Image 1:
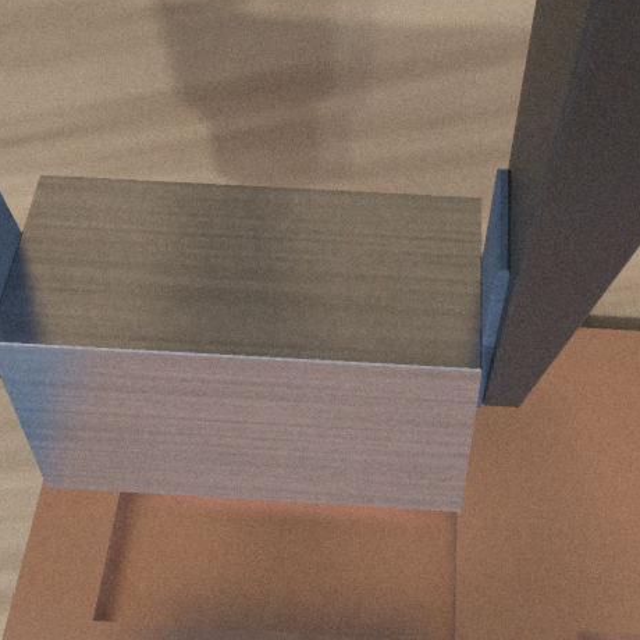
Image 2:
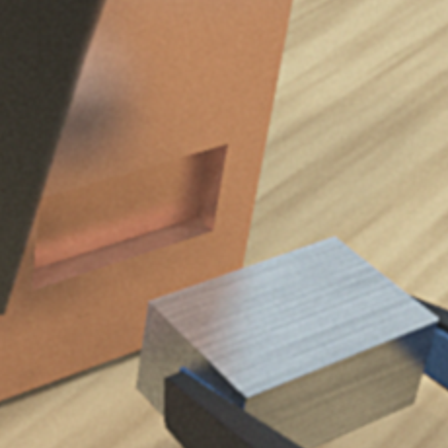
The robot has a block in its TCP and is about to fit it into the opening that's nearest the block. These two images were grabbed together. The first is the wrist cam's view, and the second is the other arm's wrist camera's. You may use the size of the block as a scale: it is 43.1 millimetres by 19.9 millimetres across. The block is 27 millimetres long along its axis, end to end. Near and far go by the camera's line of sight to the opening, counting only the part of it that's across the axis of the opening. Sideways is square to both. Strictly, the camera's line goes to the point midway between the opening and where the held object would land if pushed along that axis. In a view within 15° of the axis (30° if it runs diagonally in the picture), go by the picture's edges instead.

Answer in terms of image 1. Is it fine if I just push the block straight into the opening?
Yes. It's lined up and straight, so slide it straight in.

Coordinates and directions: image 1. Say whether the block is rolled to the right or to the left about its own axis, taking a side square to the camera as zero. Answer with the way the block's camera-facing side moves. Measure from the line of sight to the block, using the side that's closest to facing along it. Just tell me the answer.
left
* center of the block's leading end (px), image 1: [264, 417]
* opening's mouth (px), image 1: [282, 548]
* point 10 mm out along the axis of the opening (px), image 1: [278, 514]
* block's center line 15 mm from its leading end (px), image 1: [255, 339]
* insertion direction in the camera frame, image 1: [-0.01, 0.64, 0.77]
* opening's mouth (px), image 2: [131, 215]
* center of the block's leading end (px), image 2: [236, 310]
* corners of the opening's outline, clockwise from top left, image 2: [40, 198], [228, 143], [213, 231], [31, 290]
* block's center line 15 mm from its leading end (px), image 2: [290, 359]
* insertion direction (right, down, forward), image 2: [-0.52, -0.47, 0.71]
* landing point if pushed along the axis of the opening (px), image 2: [133, 216]
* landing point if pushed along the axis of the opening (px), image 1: [279, 547]
